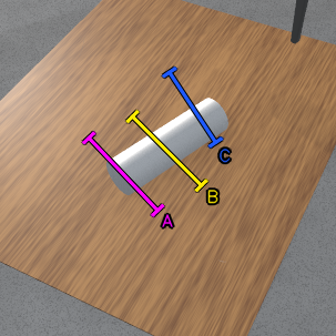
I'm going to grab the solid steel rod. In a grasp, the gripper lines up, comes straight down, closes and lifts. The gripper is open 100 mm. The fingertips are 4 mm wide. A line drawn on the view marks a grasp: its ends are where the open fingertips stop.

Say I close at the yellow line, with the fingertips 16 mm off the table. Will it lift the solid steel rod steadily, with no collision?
Yes.
